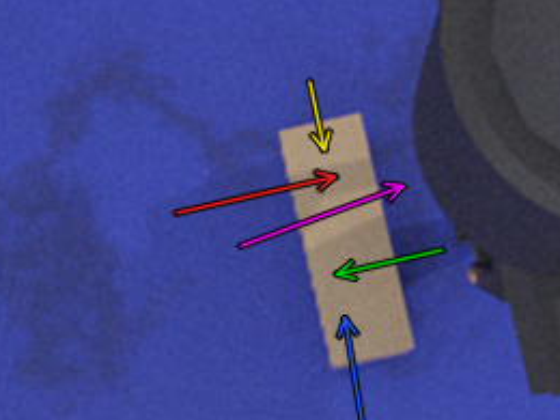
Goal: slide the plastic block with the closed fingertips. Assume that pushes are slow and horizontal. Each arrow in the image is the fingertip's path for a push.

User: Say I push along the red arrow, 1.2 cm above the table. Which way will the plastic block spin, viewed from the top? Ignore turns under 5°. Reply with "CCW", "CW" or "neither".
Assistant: CW

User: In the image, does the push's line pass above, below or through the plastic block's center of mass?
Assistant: Above it

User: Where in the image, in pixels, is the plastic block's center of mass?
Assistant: [345, 246]

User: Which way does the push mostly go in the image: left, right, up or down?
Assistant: right

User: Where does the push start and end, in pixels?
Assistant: From [176, 213] to [334, 176]
